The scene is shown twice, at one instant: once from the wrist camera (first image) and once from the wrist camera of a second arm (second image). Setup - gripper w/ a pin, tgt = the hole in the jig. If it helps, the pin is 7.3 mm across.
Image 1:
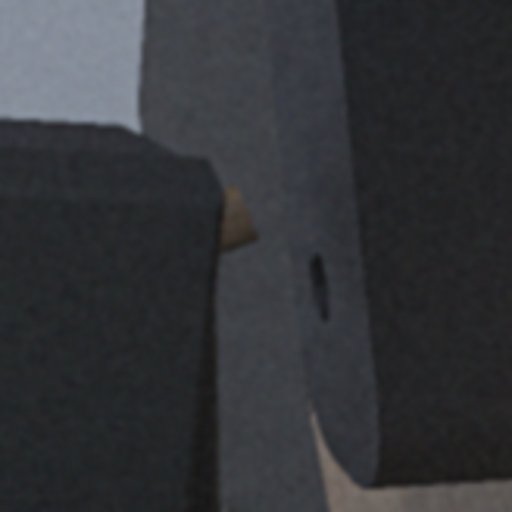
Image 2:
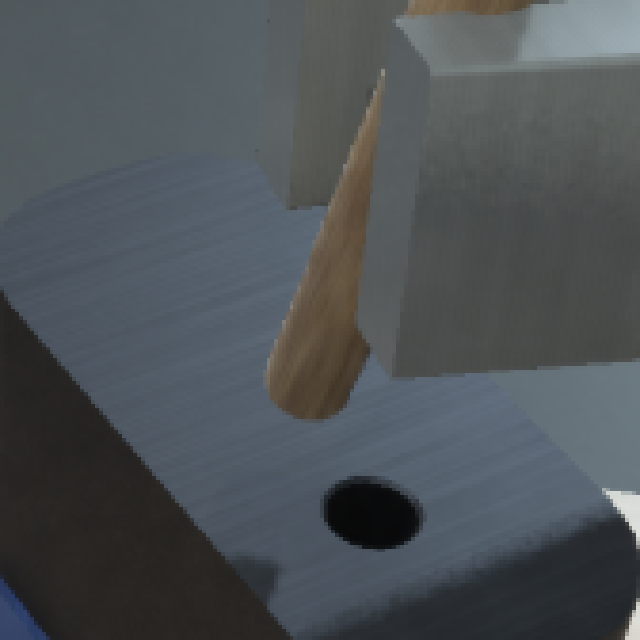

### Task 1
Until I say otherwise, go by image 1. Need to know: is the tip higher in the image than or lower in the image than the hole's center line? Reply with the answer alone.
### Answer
higher

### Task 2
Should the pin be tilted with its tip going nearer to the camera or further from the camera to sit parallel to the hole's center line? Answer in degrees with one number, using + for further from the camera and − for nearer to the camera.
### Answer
6

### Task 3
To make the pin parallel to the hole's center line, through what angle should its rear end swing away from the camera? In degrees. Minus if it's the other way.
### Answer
-6

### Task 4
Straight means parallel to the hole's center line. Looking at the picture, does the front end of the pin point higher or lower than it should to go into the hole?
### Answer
higher

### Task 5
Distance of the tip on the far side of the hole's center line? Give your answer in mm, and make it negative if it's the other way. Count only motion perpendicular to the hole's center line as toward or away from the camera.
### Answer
0.2
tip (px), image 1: (246, 212)
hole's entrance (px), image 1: (319, 287)
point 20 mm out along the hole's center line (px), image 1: (148, 300)
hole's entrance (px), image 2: (372, 512)
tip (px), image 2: (307, 382)
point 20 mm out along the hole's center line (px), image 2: (415, 318)
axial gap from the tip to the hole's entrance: 7.3 mm
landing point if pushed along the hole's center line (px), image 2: (295, 449)
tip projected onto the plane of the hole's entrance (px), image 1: (308, 207)
